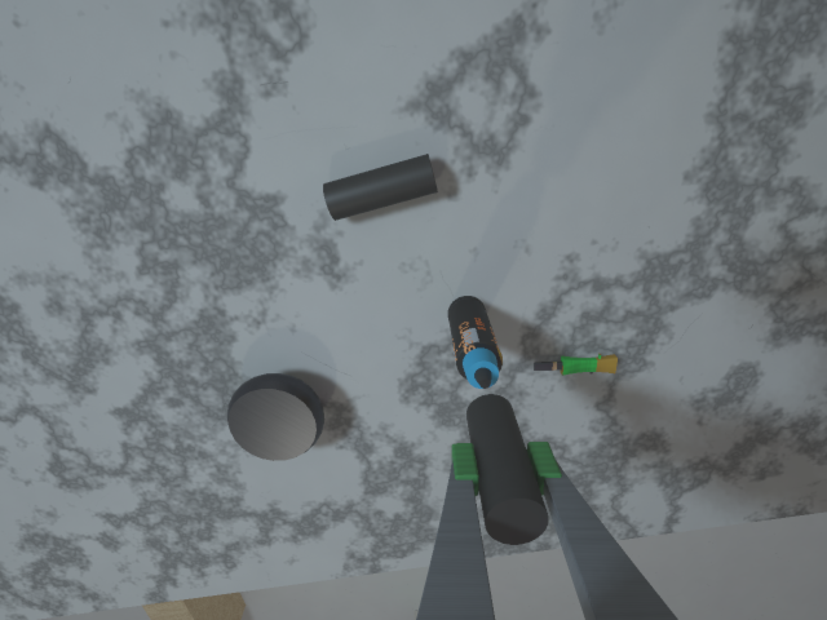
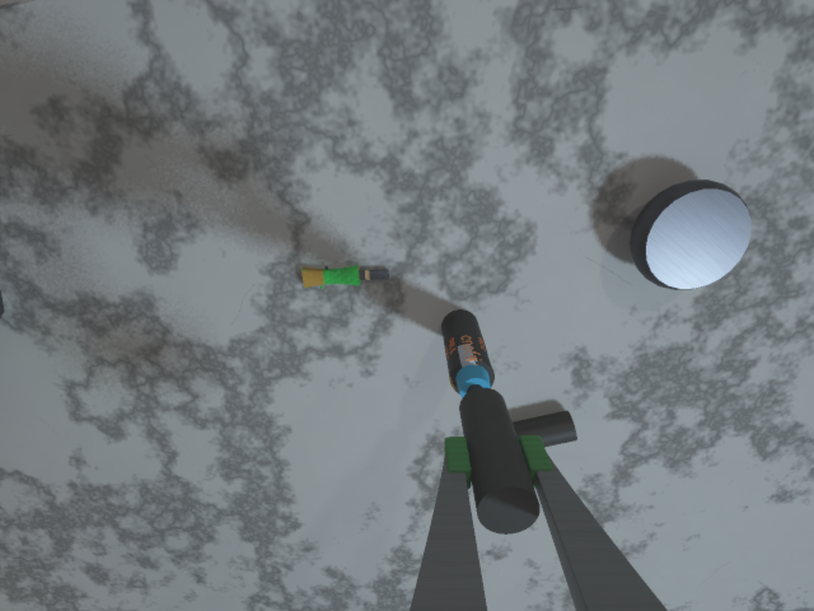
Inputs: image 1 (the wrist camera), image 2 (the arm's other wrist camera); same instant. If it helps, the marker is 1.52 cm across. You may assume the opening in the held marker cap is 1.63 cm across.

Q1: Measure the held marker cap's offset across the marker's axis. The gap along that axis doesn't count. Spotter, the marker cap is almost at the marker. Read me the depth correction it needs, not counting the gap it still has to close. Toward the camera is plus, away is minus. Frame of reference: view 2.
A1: -5.5 mm
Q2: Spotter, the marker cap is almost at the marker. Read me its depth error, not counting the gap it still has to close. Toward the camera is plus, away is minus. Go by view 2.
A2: +5.5 mm
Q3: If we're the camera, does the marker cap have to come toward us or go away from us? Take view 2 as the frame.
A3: away from us
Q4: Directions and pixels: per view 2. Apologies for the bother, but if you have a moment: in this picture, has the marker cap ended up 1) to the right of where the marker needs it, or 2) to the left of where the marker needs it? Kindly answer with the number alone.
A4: 1
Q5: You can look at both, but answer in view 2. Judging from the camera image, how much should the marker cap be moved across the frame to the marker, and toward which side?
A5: 1.2 mm toward the left
